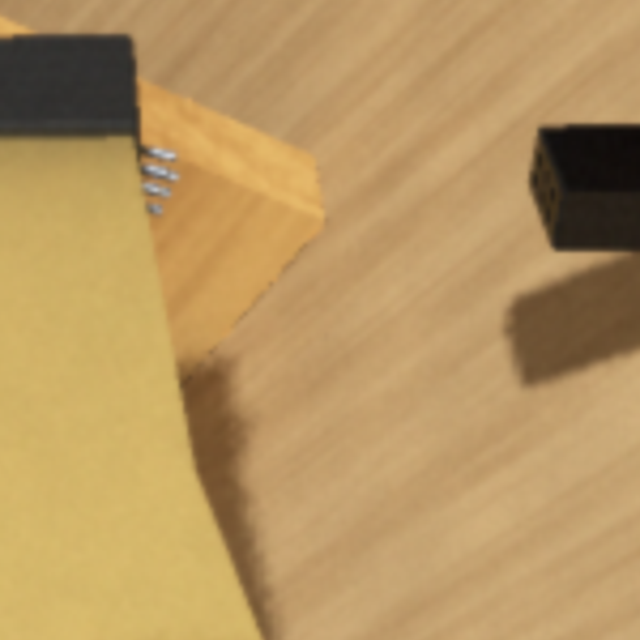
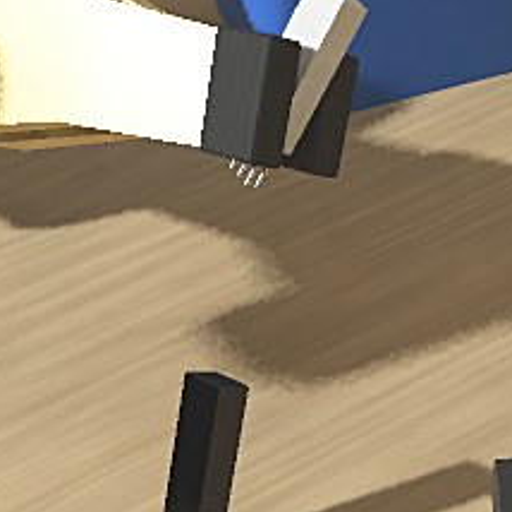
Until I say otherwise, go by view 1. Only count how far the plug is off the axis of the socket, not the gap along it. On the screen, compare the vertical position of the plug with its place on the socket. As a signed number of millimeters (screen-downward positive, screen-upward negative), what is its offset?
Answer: -0.9 mm
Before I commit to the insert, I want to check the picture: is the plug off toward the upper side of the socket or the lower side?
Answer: It's off toward the upper side in the picture.
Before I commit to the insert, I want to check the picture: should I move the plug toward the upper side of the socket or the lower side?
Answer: Move it toward the lower side in the picture.
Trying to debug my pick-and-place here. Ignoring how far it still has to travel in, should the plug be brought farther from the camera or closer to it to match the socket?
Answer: Farther
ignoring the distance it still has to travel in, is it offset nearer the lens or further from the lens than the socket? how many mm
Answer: nearer the lens, 0.9 mm
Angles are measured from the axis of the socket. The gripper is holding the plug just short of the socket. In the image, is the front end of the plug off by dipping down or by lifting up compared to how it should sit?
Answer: down
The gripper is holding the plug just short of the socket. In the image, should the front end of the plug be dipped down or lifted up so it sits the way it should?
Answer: up
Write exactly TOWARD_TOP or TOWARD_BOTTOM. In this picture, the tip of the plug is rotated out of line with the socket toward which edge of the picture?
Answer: TOWARD_BOTTOM
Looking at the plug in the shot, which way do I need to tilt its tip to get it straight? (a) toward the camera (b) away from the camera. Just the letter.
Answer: b
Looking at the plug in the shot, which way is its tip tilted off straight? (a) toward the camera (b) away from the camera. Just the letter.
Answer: a
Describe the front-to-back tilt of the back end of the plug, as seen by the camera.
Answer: Leaning away from the camera
